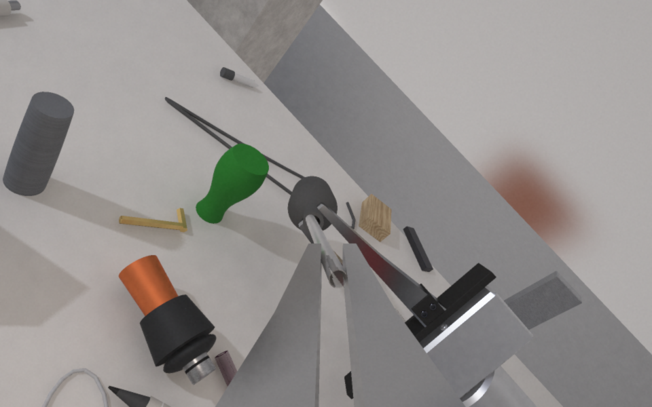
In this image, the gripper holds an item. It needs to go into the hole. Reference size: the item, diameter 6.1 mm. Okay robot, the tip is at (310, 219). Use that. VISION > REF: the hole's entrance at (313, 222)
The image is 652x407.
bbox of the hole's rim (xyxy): [306, 215, 320, 228]
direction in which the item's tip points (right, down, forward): [-0.10, -0.11, 0.99]
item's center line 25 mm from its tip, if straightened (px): (310, 227)
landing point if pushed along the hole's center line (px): (310, 216)
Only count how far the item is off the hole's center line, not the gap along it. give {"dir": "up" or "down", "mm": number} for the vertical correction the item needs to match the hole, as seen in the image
{"dir": "down", "mm": 4.0}
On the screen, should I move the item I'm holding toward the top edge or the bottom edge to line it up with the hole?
bottom
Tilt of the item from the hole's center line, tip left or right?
left
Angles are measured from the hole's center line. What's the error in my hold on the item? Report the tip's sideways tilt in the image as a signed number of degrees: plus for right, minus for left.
-3.7°
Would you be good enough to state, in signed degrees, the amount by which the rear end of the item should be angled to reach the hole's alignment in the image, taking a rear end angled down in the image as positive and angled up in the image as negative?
+1.8°
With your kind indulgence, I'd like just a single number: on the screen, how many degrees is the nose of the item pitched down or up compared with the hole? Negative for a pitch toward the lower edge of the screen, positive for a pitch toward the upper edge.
-1.8°
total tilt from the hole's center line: 4.1°
